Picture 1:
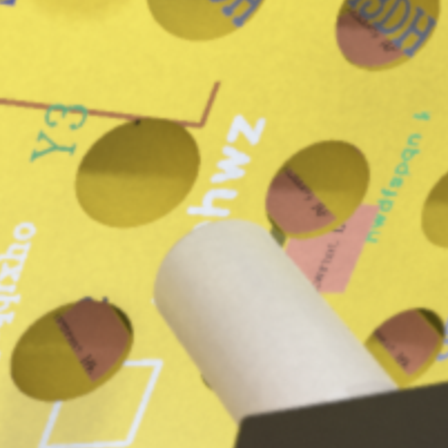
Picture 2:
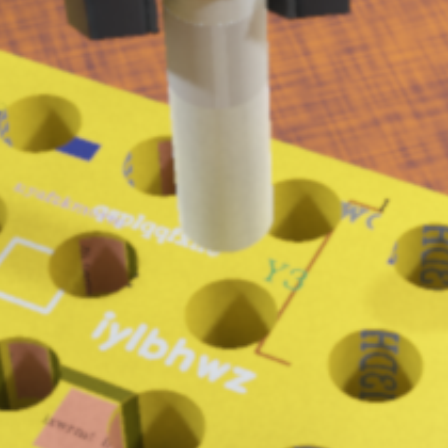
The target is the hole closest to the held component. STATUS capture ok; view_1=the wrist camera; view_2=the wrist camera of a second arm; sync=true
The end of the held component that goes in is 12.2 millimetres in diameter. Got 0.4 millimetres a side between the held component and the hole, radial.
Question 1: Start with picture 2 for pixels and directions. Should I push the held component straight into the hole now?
Yes. It's lined up and straight, so push it straight in.
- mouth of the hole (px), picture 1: (139, 173)
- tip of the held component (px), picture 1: (212, 270)
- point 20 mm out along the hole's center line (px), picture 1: (220, 279)
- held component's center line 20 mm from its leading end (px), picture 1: (310, 397)
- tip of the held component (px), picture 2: (226, 222)
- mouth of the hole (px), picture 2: (231, 313)
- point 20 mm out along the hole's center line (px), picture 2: (225, 213)
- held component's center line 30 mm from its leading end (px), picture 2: (216, 51)
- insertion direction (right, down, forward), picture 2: [0.01, 0.70, 0.71]
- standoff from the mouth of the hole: 18 mm
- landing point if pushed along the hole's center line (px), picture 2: (231, 313)
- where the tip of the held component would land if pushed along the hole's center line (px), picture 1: (139, 173)
